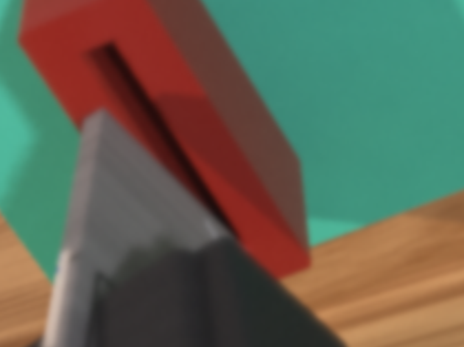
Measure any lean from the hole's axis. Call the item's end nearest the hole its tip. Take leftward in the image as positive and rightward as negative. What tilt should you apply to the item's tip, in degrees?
4°
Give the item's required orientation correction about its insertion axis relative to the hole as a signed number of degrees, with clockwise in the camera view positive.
12°
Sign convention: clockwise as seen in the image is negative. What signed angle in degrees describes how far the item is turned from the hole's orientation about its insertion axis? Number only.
12
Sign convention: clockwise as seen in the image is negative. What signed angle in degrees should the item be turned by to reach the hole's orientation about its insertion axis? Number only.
-12
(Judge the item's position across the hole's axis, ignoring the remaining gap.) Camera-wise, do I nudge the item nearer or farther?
nearer
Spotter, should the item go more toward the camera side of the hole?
Yes
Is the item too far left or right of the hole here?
right
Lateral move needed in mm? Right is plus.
-1 mm
